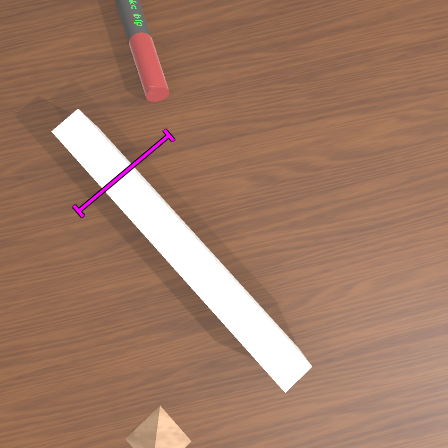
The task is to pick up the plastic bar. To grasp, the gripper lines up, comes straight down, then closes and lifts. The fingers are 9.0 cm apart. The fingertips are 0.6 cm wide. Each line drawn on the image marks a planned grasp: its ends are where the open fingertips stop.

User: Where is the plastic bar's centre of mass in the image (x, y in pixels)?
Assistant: (181, 245)
